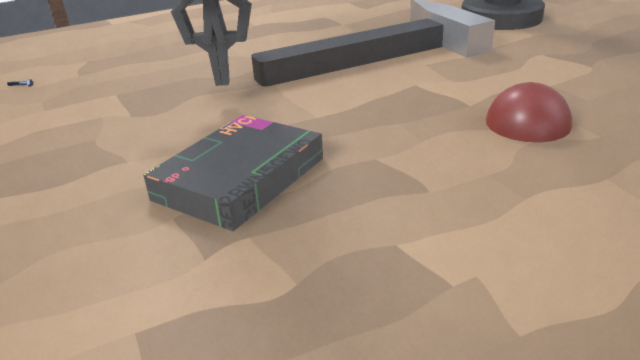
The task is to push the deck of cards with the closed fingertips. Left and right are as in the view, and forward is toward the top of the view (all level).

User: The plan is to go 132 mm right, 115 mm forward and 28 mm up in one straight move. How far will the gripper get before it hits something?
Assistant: All the way
